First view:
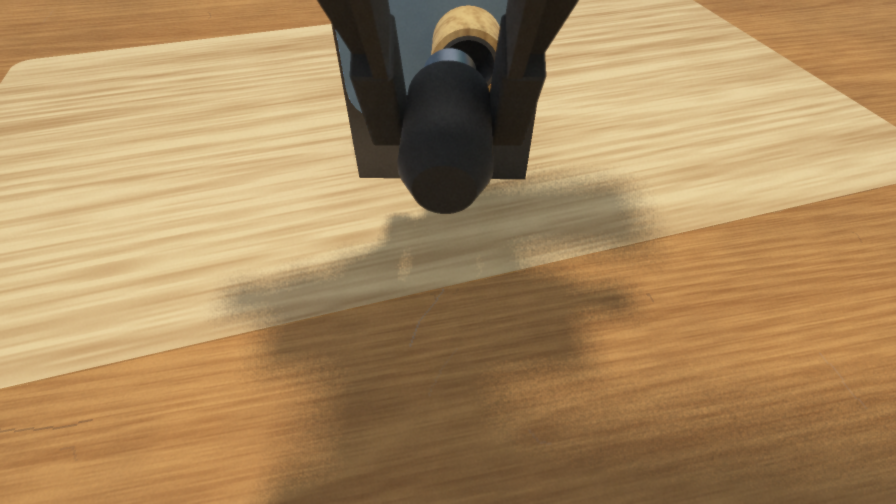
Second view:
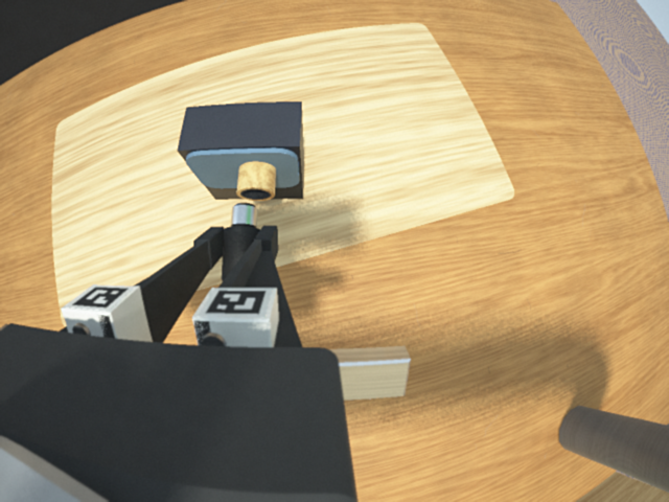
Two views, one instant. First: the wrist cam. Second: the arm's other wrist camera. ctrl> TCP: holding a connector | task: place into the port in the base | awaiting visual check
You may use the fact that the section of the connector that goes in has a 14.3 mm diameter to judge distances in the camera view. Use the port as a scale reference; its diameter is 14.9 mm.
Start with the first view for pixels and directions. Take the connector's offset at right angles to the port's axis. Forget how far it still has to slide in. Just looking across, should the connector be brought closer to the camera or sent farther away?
farther away
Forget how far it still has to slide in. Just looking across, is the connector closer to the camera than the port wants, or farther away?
closer
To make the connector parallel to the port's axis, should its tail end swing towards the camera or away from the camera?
Towards
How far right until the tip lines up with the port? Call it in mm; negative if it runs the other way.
5
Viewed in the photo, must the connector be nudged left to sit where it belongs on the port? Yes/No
No
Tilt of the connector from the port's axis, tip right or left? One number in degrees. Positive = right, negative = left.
0.9
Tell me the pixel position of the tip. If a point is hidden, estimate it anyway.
[450, 70]
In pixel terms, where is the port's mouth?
[467, 66]
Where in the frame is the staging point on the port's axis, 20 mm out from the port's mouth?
[469, 104]
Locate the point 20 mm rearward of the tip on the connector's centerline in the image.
[448, 113]
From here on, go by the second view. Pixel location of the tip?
[245, 205]
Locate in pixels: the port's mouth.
[255, 194]
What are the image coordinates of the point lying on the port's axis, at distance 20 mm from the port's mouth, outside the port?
[253, 229]
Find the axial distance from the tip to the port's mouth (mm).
7
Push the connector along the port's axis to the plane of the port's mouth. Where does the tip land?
[246, 193]
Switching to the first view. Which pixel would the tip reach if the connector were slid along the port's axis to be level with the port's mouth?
[450, 57]
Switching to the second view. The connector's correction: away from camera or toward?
Away from the camera.
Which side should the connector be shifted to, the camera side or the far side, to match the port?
The far side, 1 mm.
